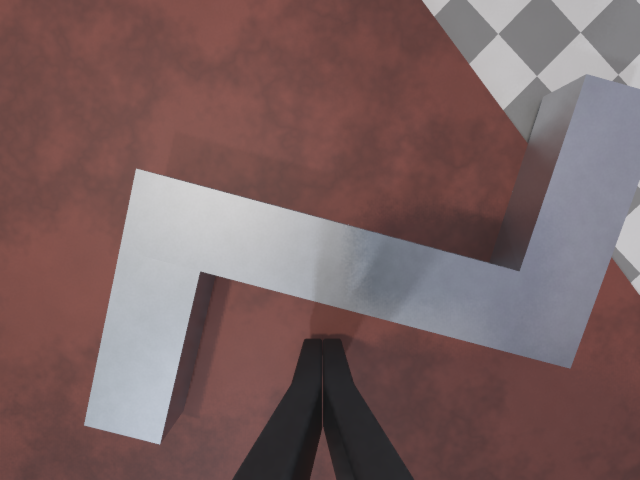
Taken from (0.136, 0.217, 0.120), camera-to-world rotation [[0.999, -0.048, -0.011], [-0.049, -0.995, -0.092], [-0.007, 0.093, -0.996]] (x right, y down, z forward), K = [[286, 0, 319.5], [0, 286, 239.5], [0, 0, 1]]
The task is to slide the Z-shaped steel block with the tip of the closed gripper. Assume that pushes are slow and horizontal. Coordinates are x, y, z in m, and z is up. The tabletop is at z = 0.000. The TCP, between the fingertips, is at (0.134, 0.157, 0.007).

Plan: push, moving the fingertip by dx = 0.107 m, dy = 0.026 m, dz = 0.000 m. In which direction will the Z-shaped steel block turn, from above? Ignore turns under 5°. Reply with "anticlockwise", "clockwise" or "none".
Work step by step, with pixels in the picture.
The push goes from (322, 357) to (587, 285).
In the picture, it goes mostly right.
The center of mass is at (356, 266).
The push's line passes below the center of mass.
Pushing right, below the center of mass, turns it counterclockwise.
Answer: anticlockwise
